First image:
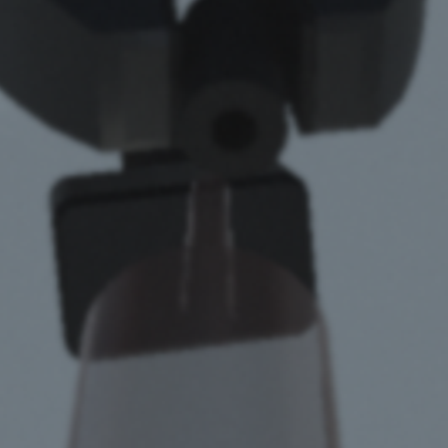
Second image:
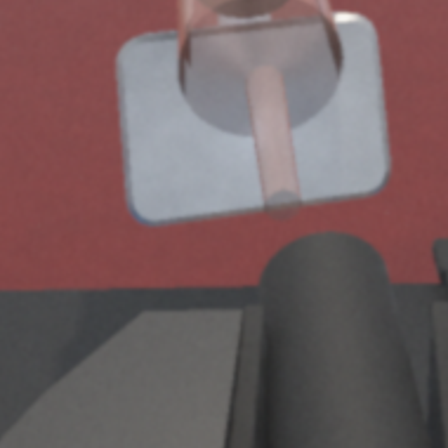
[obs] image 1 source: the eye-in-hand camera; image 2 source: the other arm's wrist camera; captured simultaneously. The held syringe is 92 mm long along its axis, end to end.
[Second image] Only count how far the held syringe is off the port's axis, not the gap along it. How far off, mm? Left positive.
2 mm
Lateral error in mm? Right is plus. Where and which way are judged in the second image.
-2 mm
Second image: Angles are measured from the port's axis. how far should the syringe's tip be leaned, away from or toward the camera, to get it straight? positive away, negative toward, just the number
-2°
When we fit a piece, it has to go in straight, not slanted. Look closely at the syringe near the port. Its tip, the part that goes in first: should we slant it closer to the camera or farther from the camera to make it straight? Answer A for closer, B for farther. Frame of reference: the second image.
A
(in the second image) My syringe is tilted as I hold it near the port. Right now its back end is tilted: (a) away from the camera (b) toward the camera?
b
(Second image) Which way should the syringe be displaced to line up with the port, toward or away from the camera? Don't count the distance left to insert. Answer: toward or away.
away
